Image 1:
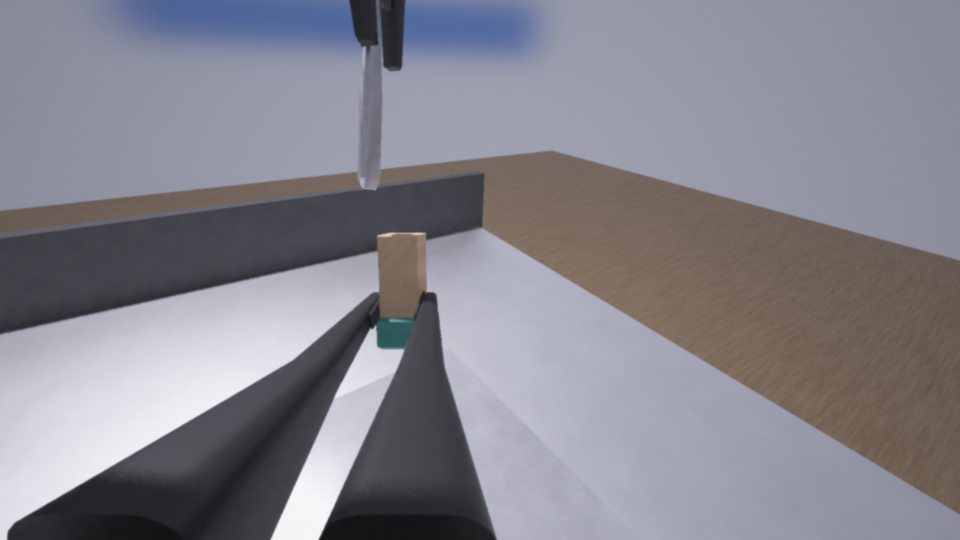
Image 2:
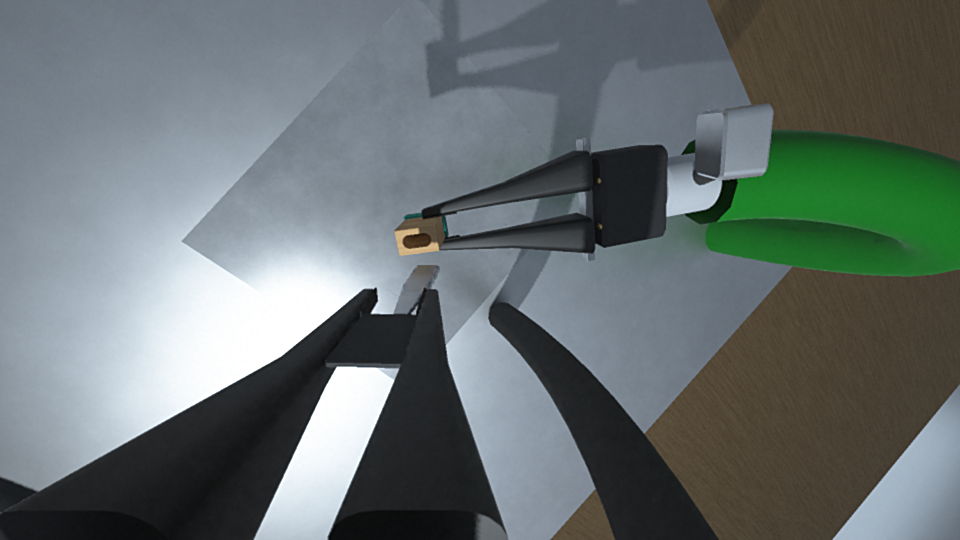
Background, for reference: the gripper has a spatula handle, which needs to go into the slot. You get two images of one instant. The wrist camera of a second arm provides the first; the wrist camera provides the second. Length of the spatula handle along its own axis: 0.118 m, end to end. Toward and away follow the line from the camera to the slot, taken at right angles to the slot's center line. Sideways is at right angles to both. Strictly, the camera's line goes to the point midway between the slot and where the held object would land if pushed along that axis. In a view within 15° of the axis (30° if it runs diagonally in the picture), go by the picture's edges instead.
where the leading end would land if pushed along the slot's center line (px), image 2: (433, 257)
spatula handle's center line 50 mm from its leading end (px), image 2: (413, 294)
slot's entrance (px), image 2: (416, 241)
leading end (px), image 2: (428, 267)

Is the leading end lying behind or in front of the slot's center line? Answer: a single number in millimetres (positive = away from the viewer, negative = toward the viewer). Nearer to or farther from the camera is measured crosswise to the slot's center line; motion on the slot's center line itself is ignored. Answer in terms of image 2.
4.9

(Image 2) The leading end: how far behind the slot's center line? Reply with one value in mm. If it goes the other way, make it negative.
4.9

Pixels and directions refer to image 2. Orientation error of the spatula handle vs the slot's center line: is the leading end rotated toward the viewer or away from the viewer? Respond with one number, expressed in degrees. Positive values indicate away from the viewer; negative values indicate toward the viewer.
3

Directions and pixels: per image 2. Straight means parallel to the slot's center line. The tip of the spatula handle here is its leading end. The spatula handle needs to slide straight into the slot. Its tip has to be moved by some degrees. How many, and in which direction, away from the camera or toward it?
3 degrees, toward the camera.
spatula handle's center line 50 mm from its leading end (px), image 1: (372, 66)
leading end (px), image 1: (368, 188)

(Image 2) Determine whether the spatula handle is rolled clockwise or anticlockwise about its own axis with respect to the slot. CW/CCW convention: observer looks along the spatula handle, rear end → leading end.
clockwise

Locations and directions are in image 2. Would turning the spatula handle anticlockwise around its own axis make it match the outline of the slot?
yes
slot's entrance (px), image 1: (403, 234)
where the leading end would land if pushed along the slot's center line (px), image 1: (370, 234)
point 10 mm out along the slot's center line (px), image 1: (402, 212)

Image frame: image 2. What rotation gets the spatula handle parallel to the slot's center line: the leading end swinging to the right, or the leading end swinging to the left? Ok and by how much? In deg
left, 2 degrees

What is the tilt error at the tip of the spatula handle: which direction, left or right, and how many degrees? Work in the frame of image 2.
Right, 2°
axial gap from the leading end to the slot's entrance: 19.9 mm

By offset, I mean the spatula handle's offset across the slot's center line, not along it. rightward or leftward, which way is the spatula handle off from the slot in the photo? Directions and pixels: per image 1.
leftward

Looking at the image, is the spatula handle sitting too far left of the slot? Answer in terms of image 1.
Yes

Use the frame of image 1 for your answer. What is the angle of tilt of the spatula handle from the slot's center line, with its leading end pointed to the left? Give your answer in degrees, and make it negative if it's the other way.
4
